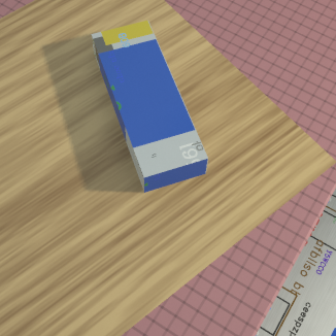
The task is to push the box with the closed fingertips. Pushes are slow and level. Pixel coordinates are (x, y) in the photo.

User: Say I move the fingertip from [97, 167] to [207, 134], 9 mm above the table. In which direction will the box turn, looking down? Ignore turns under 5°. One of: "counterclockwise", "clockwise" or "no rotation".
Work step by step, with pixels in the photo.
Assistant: In the photo, it goes mostly right.
The center of mass is at [146, 101].
The push's line passes below the center of mass.
Pushing right, below the center of mass, turns it counterclockwise.
Answer: counterclockwise
